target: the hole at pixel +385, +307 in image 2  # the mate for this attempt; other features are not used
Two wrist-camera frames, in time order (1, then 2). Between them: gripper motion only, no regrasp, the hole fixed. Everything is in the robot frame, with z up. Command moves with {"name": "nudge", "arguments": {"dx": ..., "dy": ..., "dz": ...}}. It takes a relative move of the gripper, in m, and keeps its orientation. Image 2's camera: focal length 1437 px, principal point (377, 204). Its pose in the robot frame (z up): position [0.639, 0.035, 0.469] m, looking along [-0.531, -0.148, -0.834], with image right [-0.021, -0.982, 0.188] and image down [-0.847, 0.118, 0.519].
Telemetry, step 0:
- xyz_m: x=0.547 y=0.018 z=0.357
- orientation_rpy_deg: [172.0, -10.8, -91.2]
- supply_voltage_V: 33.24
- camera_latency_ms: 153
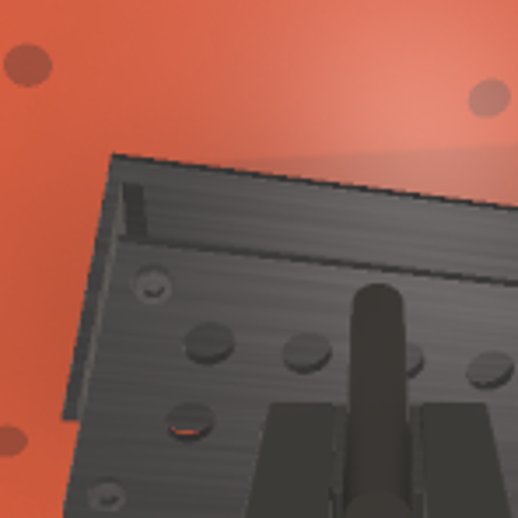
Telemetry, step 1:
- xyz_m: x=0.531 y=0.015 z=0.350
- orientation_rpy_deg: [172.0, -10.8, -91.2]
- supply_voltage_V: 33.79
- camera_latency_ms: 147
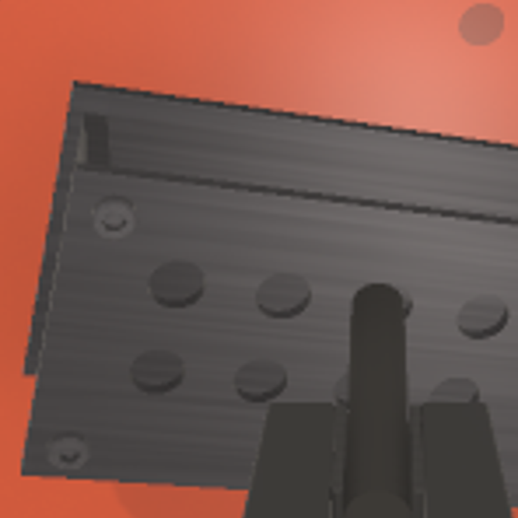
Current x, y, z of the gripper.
x=0.531 y=0.015 z=0.350
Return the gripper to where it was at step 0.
{"name": "nudge", "arguments": {"dx": 0.016, "dy": 0.003, "dz": 0.007}}
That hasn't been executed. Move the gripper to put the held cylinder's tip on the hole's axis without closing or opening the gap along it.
{"name": "nudge", "arguments": {"dx": -0.001, "dy": -0.001, "dz": 0.000}}
